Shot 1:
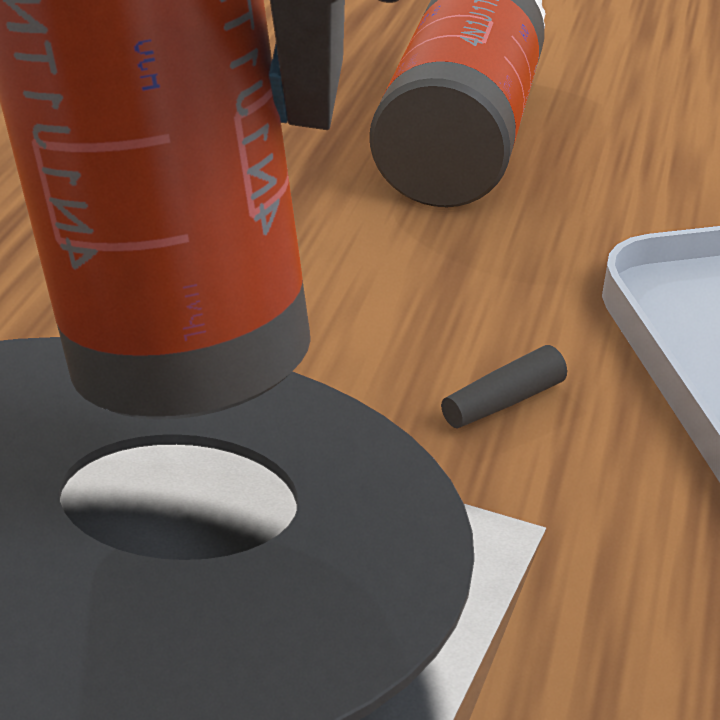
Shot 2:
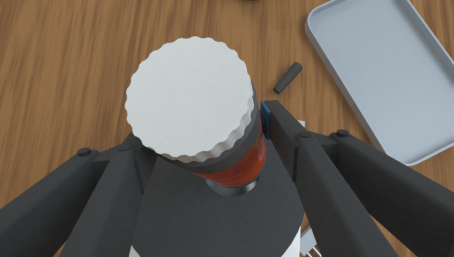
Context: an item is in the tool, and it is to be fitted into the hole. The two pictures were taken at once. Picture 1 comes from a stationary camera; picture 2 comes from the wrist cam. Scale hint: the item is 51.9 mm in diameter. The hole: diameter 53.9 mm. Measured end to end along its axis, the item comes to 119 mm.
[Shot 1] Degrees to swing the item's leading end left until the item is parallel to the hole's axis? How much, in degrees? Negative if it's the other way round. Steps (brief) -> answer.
Leading end at (192, 358)
50 mm back along its center line: (149, 139)
If it were straight, that would be at (206, 132)
The difference has a component of 55.9 px left
At about 5.11 px/mm, that's 55.9 / 5.11 = 10.9 mm
Its tail end leans asin(10.9 / 50) = 13° that way, so its leading end points right
So: +13
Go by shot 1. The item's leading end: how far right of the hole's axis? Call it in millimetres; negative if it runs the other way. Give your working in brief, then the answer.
Leading end at (192, 358), hole at (180, 492)
Gap along the axis ≈ 34.5 mm
Pushed straight in, it lands at (184, 494)
Its miss has a component of 3.8 px right
Scale that way ≈ 4.43 px/mm
Offset = 3.8 / 4.43 = 0.9 mm
So: +0.9
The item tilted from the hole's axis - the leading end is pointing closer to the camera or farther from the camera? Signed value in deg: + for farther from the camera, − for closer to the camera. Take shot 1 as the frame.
+4
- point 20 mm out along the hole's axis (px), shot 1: (185, 414)
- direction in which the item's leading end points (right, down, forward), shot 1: [0.10, 0.86, 0.50]
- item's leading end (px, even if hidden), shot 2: (234, 155)
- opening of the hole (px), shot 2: (231, 167)
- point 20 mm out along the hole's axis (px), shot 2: (232, 160)
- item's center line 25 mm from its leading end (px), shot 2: (228, 148)
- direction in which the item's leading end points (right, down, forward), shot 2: [0.18, 0.30, 0.94]
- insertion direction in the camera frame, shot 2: [-0.01, 0.43, 0.90]
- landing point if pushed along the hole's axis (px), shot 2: (232, 168)
